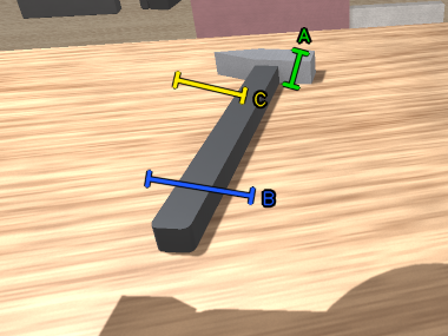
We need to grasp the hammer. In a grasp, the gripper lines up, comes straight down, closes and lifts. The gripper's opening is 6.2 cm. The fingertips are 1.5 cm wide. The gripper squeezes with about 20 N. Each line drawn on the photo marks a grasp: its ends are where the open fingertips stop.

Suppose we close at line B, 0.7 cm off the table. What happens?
It swings in the fingers, since they grip too far from its center of mass.
